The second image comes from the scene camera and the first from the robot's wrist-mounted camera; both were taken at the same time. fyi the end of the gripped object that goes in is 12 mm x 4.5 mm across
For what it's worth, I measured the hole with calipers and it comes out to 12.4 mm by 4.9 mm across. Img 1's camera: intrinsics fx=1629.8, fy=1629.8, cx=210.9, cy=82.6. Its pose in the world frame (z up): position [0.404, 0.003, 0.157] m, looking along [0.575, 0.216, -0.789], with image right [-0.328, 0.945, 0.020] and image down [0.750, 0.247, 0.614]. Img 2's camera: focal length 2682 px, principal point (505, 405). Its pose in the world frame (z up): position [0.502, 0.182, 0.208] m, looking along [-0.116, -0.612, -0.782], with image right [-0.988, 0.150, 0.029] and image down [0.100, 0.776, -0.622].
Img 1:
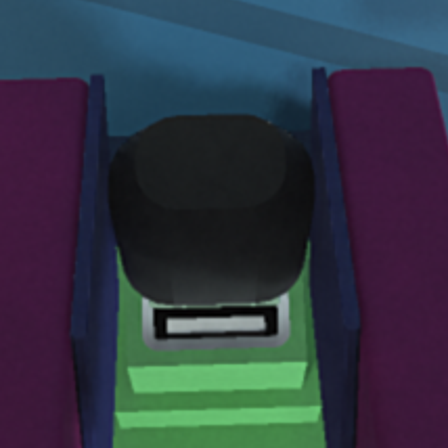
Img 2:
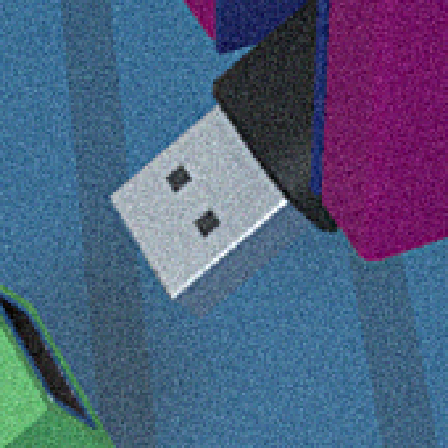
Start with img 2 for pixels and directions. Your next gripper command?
It's lined up and straight, so guide it straight in.
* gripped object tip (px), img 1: (214, 283)
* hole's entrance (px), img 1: (215, 314)
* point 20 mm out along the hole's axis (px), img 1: (214, 259)
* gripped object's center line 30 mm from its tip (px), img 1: (211, 181)
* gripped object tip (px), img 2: (153, 259)
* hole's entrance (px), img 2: (39, 355)
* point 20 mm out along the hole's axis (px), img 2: (231, 193)
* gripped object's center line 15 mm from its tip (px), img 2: (298, 136)
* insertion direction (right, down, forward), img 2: [-0.77, 0.63, 0.12]
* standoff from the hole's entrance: 12 mm
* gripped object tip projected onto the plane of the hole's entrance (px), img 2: (39, 354)
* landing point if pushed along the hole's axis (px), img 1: (215, 313)
